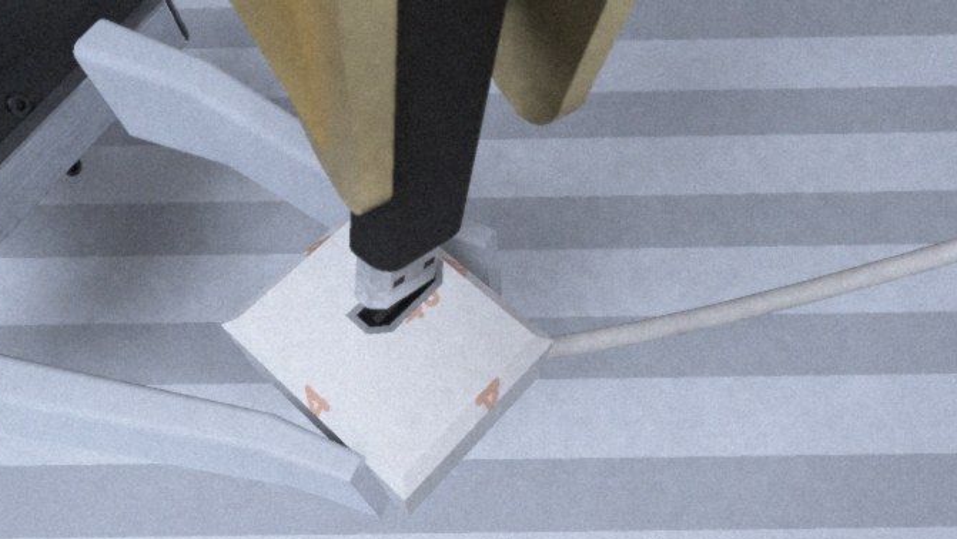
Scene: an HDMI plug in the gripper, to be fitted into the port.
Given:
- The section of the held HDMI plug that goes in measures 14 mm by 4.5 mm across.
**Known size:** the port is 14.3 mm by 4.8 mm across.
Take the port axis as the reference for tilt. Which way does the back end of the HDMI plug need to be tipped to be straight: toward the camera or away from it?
The back end needs to be tipped toward the camera.
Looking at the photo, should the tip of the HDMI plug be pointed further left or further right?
It should be pointed further right.
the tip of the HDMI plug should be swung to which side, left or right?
right
